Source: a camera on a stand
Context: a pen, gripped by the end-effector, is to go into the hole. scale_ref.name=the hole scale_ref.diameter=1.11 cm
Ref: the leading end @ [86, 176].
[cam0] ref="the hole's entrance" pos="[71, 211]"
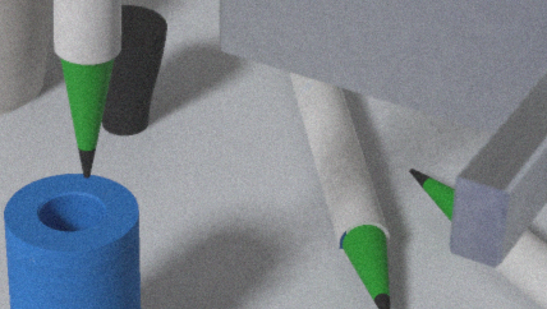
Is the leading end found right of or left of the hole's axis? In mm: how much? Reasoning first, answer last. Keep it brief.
Leading end at [86, 176], hole at [71, 211]
Gap along the axis ≈ 12.8 mm
Pushed straight in, it lands at [89, 239]
Its miss has a component of 16.4 px right
Scale that way ≈ 5.89 px/mm
Offset = 16.4 / 5.89 = 2.8 mm
Final answer: 2.8 mm right
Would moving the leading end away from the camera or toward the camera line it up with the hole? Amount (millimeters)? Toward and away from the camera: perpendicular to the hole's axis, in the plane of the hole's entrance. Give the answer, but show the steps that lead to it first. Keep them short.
Leading end at [86, 176], hole at [71, 211]
Gap along the axis ≈ 12.8 mm
Pushed straight in, it lands at [89, 239]
Its miss has a component of 28.8 px toward the camera
Scale that way ≈ 3.43 px/mm
Offset = 28.8 / 3.43 = 8.4 mm
Final answer: 8.4 mm away
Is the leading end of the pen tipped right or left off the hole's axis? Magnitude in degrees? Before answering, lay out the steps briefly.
Leading end at [86, 176]
30 mm back along its center line: [87, 18]
If it were straight, that would be at [81, 18]
The difference has a component of 6.5 px right
At about 6.44 px/mm, that's 6.5 / 6.44 = 1.0 mm
Its top leans asin(1.0 / 30) = 2° that way, so its leading end points left
Final answer: 2 deg left
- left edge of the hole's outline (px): [39, 212]
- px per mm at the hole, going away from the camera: 3.4
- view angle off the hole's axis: 55 deg
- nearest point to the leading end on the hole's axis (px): [69, 149]
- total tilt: 2 deg
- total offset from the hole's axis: 8.8 mm
